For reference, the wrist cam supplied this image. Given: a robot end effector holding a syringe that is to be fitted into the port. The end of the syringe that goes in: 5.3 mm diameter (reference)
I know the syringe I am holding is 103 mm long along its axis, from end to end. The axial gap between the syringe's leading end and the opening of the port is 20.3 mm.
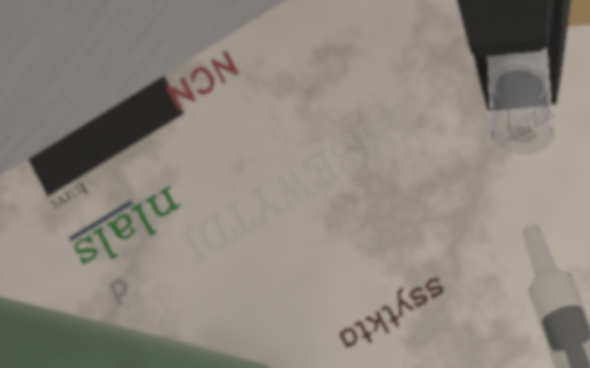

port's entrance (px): (522, 135)
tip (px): (530, 230)
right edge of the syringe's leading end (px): (540, 227)
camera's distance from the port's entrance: 18.4 cm
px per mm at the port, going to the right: 4.5
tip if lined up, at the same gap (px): (528, 217)
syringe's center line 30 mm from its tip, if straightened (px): (539, 356)
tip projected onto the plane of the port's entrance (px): (525, 149)
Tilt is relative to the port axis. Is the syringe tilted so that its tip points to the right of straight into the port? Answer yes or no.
no
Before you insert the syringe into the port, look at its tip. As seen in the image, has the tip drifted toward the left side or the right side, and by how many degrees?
The left side, 15 degrees
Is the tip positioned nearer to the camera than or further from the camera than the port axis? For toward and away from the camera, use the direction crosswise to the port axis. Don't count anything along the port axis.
further
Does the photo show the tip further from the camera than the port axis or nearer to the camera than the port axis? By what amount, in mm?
further, 5.1 mm
